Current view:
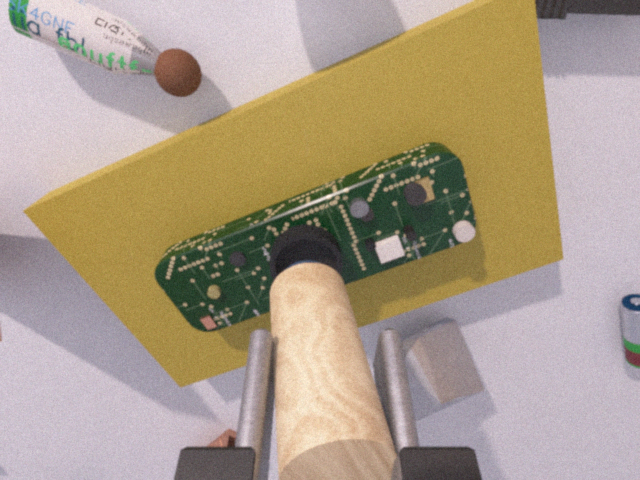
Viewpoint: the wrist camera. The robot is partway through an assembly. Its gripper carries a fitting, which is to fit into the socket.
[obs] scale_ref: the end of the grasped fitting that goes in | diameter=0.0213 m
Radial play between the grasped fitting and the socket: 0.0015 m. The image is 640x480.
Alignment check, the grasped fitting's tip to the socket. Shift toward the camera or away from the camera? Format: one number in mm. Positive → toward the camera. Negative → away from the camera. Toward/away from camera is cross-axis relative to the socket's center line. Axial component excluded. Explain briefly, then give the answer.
Leading end at (305, 282), socket at (306, 266)
Gap along the axis ≈ 5.2 mm
Pushed straight in, it lands at (305, 274)
Its miss has a component of 7.7 px away from the camera
Scale that way ≈ 2.12 px/mm
Offset = 7.7 / 2.12 = 3.6 mm
=> 3.6
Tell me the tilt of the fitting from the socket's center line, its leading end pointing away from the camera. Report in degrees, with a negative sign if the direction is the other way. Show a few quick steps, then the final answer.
If it were straight, the fitting would be seen about 36° from end-on
It's seen about 38° from end-on
Its rear end leans 38 - 36 = 2° away from the camera, so its leading end points toward the camera
=> -2
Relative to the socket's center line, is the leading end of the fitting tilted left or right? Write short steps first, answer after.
Leading end at (305, 282)
50 mm back along its center line: (325, 393)
If it were straight, that would be at (308, 390)
The difference has a component of 17.2 px right
At about 3.65 px/mm, that's 17.2 / 3.65 = 4.7 mm
Its rear end leans asin(4.7 / 50) = 5° that way, so its leading end points left
=> Left
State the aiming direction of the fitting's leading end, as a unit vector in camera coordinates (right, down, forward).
[-0.14, -0.52, 0.84]
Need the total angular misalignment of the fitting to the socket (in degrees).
6
